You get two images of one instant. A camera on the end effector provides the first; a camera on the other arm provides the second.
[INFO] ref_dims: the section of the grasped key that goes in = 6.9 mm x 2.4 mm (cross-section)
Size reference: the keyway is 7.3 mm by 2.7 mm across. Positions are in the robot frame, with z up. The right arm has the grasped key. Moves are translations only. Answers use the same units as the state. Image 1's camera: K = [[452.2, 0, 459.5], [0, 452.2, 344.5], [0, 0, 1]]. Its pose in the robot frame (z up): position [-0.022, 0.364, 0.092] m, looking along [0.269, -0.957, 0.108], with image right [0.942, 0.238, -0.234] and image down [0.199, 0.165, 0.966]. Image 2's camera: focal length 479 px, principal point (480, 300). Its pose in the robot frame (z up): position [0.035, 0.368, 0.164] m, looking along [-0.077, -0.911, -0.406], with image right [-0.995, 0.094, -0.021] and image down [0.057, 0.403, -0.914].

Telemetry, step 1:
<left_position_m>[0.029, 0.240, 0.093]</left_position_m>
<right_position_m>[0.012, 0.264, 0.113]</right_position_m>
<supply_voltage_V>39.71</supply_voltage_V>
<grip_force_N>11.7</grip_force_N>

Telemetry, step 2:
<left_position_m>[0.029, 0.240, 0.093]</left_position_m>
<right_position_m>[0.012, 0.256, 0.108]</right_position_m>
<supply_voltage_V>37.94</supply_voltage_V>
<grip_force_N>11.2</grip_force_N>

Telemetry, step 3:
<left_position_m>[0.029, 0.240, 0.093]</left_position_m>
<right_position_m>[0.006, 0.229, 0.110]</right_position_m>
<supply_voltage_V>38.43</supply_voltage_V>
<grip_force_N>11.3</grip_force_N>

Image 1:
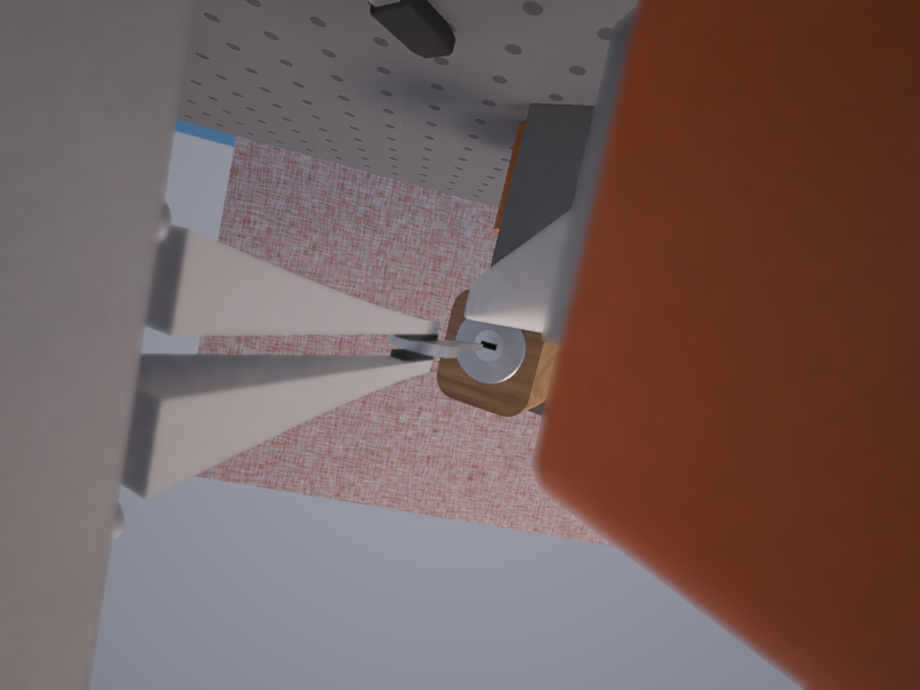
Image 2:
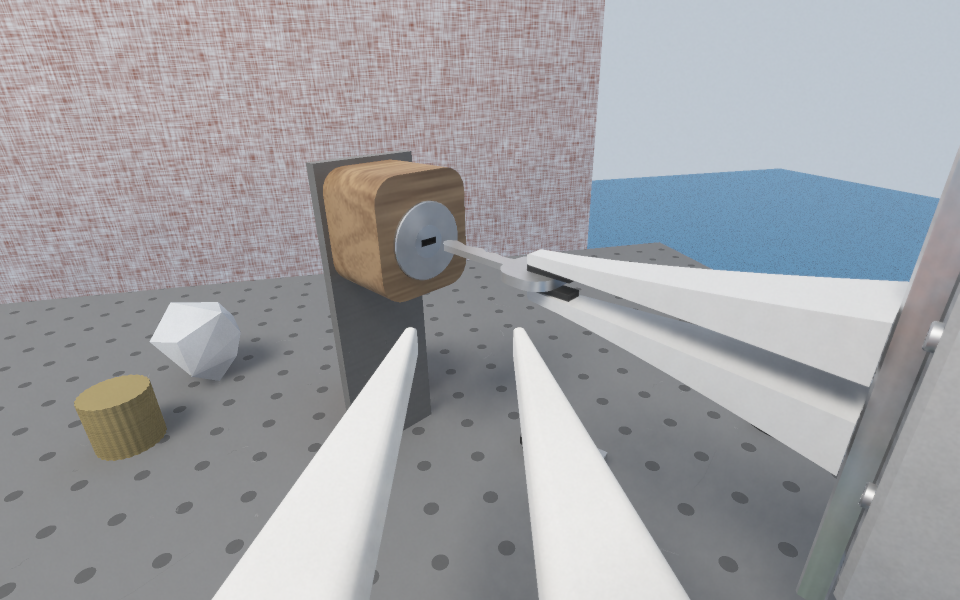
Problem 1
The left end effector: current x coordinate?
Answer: 0.029
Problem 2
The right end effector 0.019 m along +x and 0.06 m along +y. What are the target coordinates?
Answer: [0.025, 0.289, 0.110]
